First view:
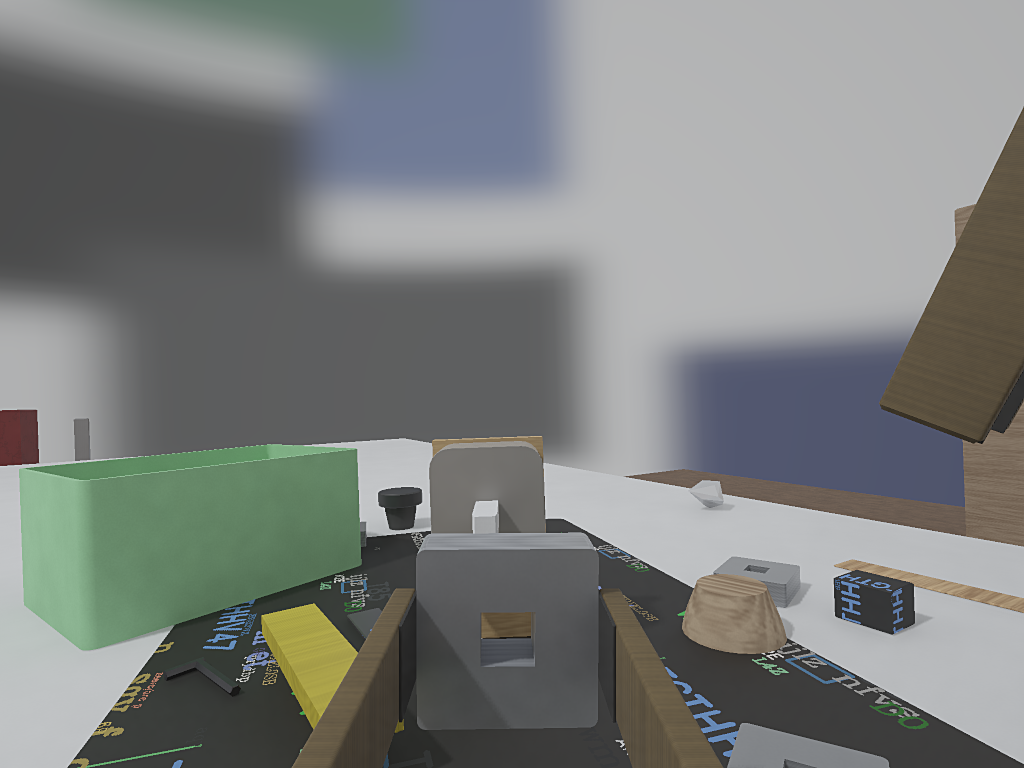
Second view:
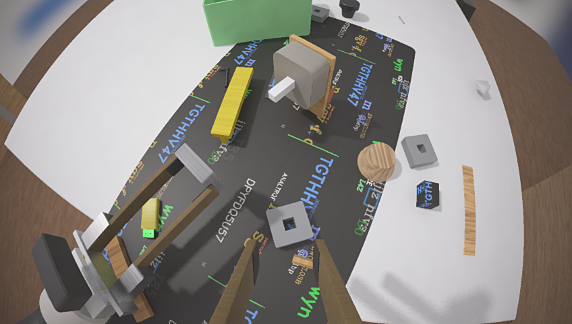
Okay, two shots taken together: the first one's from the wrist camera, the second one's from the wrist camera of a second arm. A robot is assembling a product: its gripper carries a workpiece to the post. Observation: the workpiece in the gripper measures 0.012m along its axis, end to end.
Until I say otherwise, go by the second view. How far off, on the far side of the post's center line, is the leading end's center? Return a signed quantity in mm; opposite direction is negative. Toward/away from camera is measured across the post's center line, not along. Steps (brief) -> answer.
The second view: leading end at (205, 165), post at (271, 97)
The first view: leading end at (506, 614), post at (485, 526)
Let g be the gap along the axis, d the offset away from the second view's camera, and s the offset downward in the second view
s ≈ 6.9 mm
In the second view it looks 74.6 mm out along the axis: 0.9 g + 0.43 d - 0.01 s = 74.6
In the first view it looks 17.9 mm out along the axis: 0.23 g + 0.92 d + 0.33 s = 17.9
Solving: g = 85.0 mm, d = -4.3 mm
Answer: -4.3
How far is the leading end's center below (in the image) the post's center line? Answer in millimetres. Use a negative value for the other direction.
6.9
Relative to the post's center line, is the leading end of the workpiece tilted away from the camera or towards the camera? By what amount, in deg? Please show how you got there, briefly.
If it were straight, the workpiece would be seen about 87° from end-on
It's seen about 88° from end-on
Its tail end leans 88 - 87 = 1° away from the camera, so its leading end points towards the camera
Answer: 1° towards
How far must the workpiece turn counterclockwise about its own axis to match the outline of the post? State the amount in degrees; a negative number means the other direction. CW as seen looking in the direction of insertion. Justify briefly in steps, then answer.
Across its leading end, its midline runs from (192, 151) to (220, 179)
Matched to the post, that would run from (193, 151) to (220, 179)
So it's rolled about 2° clockwise
Answer: 2
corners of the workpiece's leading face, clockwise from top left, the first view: (423, 533), (588, 532), (587, 693), (424, 696)
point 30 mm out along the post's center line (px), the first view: (481, 548)
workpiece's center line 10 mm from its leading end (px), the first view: (507, 634)
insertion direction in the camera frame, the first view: [0.00, 0.00, 1.00]
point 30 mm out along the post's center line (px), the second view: (247, 117)
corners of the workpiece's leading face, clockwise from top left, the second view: (184, 142), (213, 172), (226, 186), (199, 159)
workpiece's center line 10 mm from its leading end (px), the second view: (197, 173)
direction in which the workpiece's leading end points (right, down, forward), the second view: [0.66, -0.70, 0.27]
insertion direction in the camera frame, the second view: [0.68, -0.67, 0.30]
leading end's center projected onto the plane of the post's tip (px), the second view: (278, 101)
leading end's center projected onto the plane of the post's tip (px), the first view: (506, 526)
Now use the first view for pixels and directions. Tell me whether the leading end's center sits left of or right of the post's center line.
right
